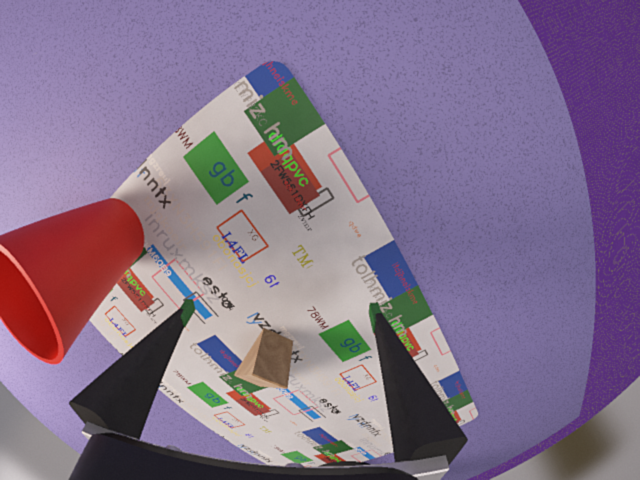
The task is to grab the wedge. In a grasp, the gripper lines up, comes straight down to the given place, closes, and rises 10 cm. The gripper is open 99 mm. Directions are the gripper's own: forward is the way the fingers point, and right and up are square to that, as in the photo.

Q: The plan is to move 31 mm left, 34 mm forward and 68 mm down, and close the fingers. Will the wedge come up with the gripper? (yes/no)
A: yes

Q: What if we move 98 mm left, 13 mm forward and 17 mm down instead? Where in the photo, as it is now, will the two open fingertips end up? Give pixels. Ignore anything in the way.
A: (98, 302) and (209, 314)

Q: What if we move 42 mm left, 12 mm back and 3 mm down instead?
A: (130, 313) and (290, 325)

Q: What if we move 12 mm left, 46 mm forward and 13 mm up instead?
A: (199, 250) and (342, 250)

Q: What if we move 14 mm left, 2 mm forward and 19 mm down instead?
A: (183, 325) and (341, 331)

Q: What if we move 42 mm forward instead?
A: (216, 270) and (360, 270)

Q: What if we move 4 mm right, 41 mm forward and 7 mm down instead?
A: (222, 279) and (365, 280)

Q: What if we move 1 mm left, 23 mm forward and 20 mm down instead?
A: (211, 308) and (359, 311)
